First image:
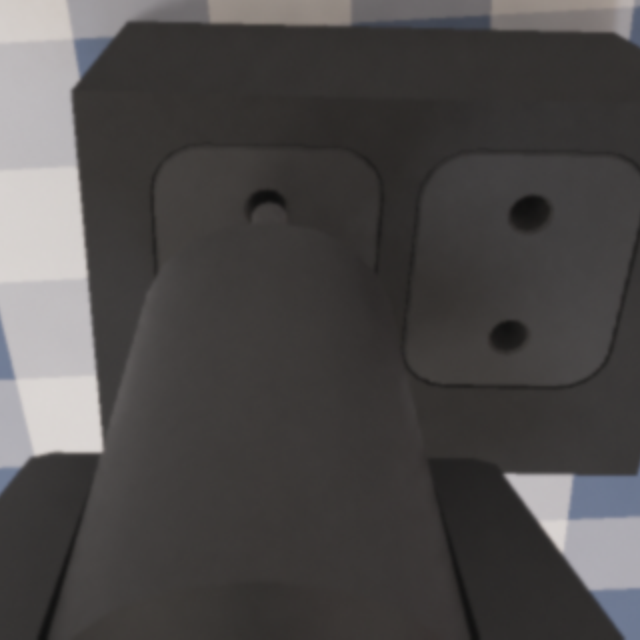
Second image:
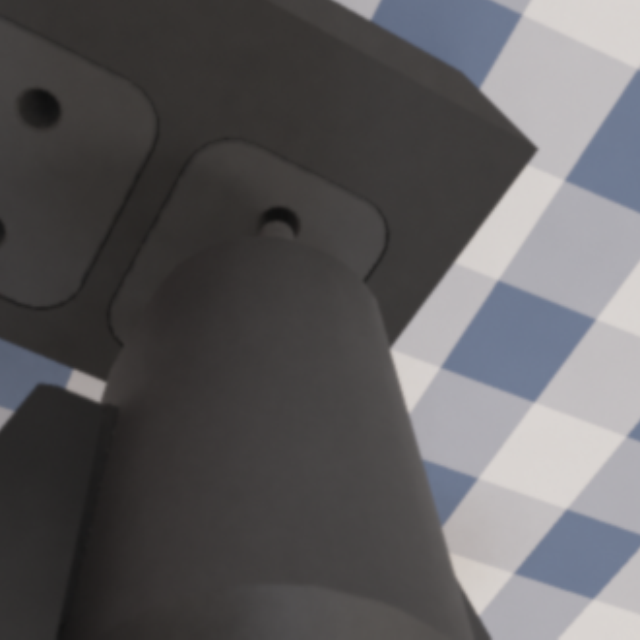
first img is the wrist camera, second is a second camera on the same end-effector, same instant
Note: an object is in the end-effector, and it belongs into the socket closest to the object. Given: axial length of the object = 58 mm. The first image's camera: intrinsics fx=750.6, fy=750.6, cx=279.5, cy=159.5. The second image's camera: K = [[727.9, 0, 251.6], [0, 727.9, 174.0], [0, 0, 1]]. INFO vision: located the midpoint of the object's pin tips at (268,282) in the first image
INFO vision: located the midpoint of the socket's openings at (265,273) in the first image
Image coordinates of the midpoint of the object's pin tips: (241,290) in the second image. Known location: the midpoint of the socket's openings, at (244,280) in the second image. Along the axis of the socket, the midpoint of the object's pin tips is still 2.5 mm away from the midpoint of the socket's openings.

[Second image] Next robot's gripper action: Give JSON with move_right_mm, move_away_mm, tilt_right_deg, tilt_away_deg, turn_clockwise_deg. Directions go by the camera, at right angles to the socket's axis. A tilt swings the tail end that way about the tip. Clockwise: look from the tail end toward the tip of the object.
{"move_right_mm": 0.4, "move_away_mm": 0.0, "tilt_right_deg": 0, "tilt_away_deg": 0, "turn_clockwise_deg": 0}
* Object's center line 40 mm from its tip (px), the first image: (262,554)
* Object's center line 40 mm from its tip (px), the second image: (236,553)
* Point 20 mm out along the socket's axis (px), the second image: (243,376)
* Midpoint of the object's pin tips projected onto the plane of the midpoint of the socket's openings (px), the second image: (241,280)
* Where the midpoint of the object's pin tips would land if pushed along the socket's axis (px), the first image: (268,272)
